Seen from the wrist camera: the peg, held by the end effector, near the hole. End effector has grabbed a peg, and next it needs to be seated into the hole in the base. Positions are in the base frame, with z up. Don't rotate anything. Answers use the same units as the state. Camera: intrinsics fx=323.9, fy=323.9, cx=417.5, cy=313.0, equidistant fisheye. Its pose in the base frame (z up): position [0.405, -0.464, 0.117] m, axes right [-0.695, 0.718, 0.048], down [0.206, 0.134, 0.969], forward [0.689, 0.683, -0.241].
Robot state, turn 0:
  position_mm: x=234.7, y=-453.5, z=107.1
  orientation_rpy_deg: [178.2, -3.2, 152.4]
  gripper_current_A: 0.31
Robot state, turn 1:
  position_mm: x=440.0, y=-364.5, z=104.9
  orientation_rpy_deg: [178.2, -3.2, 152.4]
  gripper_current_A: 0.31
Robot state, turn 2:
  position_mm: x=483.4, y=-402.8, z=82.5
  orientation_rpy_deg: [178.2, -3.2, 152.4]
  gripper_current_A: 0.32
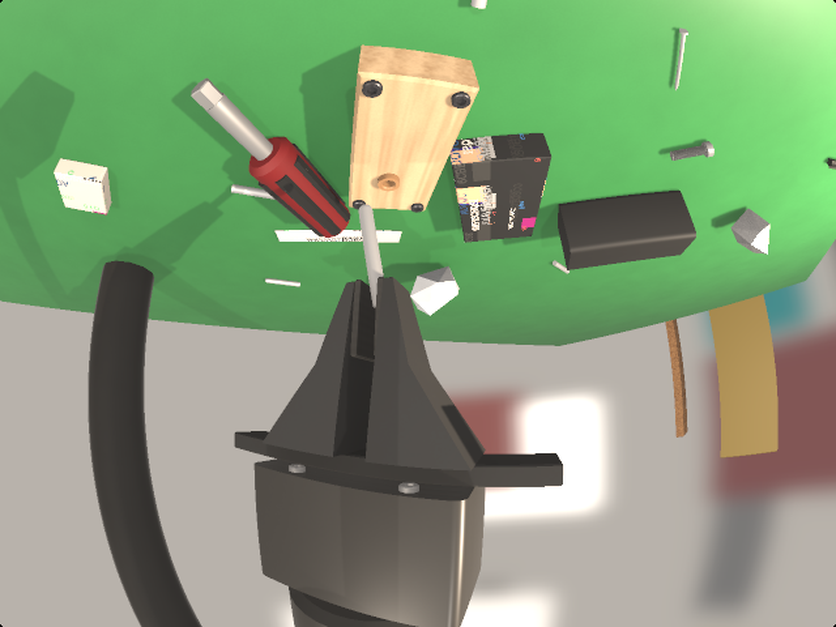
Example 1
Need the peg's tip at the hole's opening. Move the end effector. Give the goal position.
x=496.7, y=-380.3, z=55.0

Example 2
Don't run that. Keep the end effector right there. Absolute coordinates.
x=483.4, y=-402.8, z=82.5

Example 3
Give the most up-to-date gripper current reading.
0.32 A
